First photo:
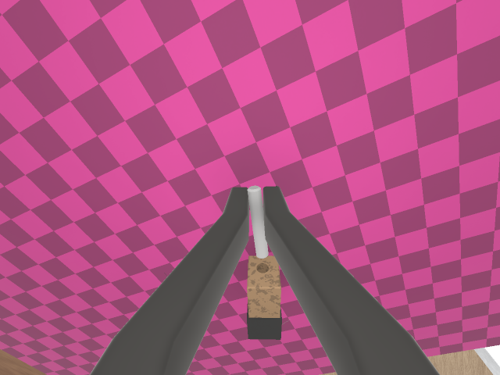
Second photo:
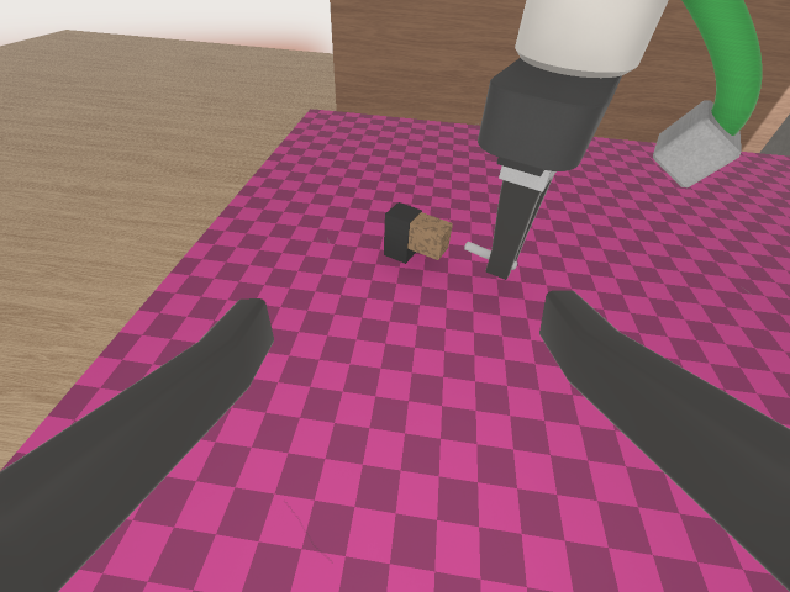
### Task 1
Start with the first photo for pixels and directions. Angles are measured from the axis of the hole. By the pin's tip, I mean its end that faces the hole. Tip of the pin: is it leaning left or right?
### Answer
Right.
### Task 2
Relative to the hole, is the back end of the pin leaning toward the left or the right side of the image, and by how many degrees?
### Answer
Toward the left side, 5 degrees
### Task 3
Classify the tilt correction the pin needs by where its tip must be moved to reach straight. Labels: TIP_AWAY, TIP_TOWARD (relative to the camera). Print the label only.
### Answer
TIP_AWAY
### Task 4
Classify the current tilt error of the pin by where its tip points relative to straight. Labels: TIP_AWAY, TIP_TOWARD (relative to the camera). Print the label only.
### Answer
TIP_TOWARD
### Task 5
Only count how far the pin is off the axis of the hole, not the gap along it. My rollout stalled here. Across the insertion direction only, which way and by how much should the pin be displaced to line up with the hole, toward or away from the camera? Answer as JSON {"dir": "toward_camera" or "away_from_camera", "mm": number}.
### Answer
{"dir": "away_from_camera", "mm": 5.1}
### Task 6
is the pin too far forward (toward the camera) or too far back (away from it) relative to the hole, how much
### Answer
too far forward, 5.1 mm
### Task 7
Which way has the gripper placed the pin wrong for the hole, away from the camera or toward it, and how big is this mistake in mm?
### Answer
Toward the camera, 5.1 mm.
